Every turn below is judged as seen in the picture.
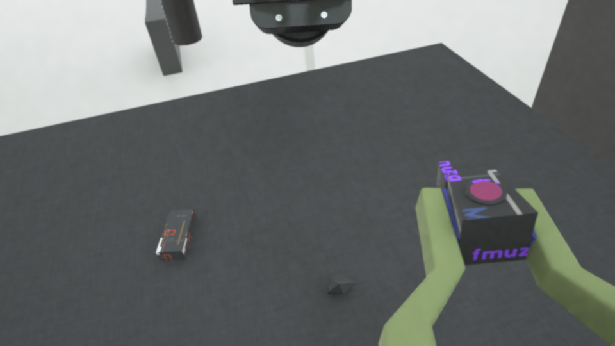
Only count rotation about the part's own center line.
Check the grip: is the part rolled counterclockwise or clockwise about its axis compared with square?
counterclockwise
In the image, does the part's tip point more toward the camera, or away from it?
away
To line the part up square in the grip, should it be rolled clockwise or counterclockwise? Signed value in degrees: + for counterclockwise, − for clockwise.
-9
